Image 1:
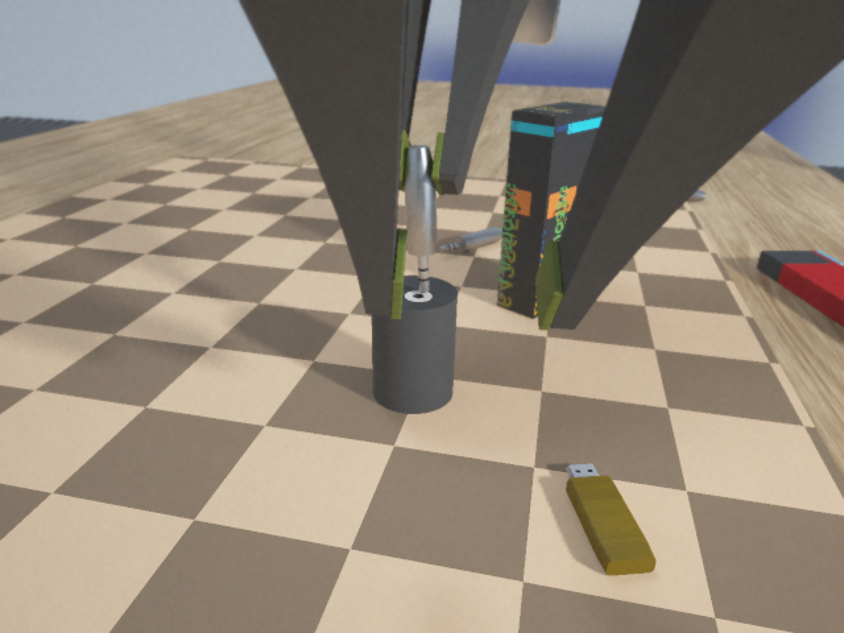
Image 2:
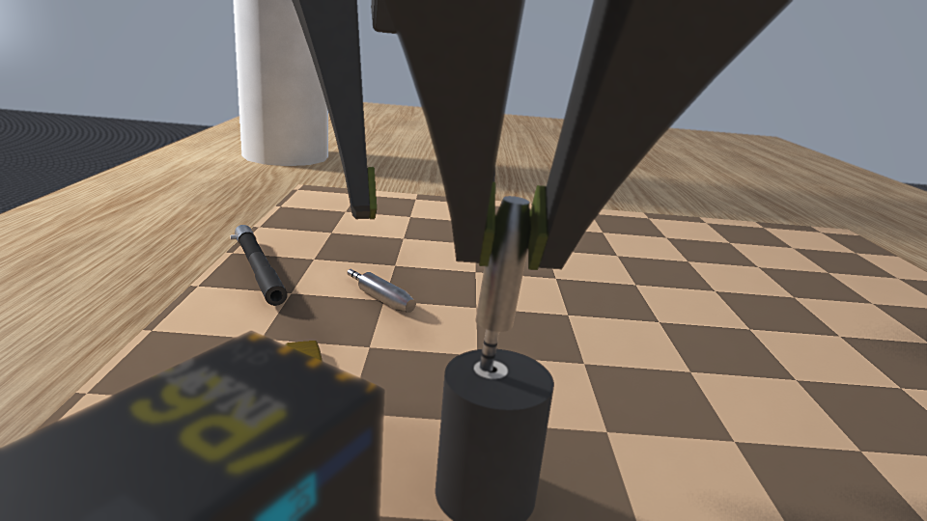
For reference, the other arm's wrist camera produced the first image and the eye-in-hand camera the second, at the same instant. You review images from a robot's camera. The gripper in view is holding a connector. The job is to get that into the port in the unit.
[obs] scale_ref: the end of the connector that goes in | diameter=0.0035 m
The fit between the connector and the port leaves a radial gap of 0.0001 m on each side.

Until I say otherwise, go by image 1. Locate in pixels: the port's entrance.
(418, 296)
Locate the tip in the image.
(424, 291)
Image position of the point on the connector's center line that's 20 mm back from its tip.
(421, 232)
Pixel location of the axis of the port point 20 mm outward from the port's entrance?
(419, 237)
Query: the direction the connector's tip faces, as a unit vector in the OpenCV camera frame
[0.04, 0.90, 0.42]
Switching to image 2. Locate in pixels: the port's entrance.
(490, 369)
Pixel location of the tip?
(485, 369)
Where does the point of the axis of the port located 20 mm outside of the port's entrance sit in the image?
(498, 301)
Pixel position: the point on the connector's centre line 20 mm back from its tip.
(498, 301)
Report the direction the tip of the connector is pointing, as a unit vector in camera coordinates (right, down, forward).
[-0.14, 0.92, 0.37]
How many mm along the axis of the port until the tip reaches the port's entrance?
1 mm
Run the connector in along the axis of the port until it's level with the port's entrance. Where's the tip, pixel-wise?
(485, 372)
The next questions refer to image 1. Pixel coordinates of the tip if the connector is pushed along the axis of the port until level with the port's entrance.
(424, 294)
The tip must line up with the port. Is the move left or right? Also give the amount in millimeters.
2 mm left
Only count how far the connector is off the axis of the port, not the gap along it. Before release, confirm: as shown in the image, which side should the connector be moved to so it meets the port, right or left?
Left
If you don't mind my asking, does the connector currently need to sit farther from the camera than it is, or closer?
closer
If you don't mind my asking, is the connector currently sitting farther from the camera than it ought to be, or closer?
farther
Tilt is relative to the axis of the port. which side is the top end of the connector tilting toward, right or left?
left
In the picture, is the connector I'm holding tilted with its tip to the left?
No
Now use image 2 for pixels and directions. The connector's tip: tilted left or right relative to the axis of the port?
Left
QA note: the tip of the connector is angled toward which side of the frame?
Left
